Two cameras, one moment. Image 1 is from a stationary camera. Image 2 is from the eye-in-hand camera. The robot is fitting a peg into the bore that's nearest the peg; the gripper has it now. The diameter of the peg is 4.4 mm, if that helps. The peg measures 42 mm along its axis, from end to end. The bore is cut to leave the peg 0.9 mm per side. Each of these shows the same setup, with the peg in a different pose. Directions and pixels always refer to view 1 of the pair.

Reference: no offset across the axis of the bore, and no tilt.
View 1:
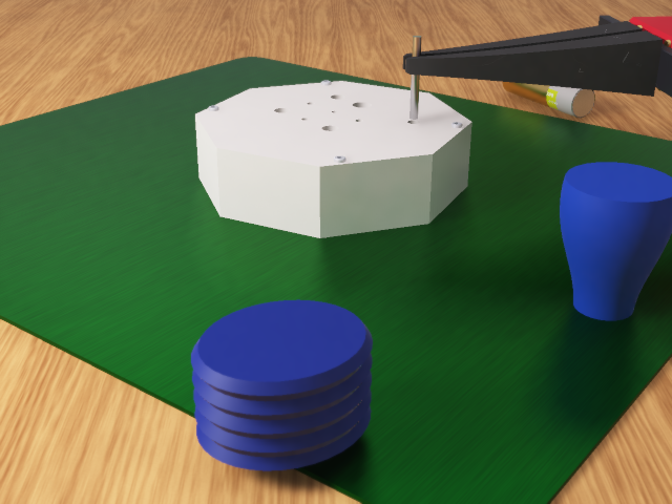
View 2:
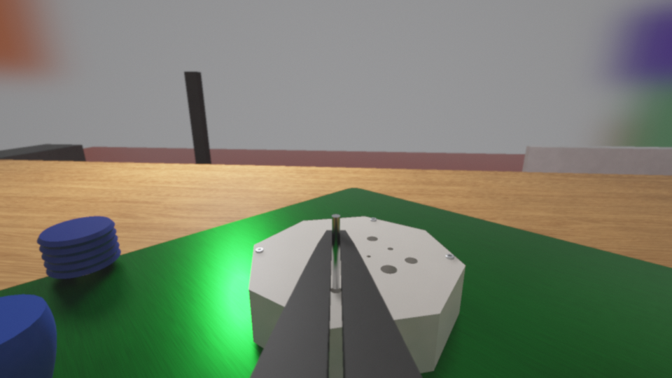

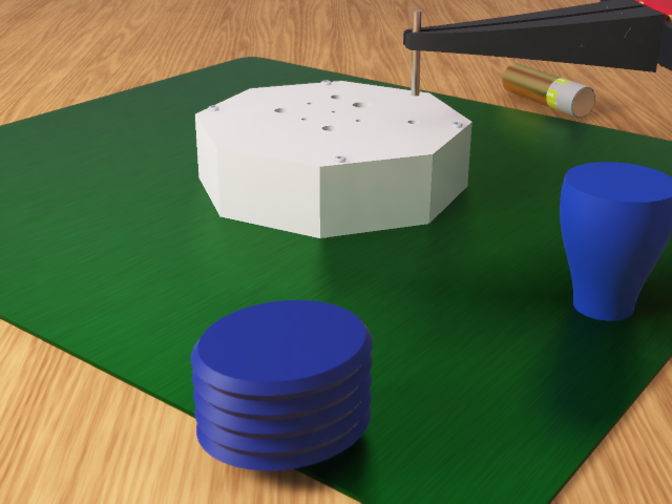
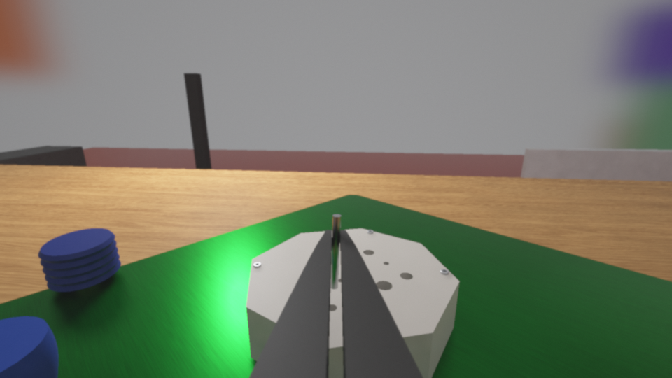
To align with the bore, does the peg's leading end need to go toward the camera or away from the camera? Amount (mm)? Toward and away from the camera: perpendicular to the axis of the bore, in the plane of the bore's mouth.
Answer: 1.5 mm toward
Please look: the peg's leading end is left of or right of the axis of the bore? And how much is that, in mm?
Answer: 0.3 mm right
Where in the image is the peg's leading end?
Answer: [415, 95]
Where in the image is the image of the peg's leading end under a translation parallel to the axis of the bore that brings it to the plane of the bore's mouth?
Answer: [414, 121]
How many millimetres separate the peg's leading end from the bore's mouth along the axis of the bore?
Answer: 14.0 mm
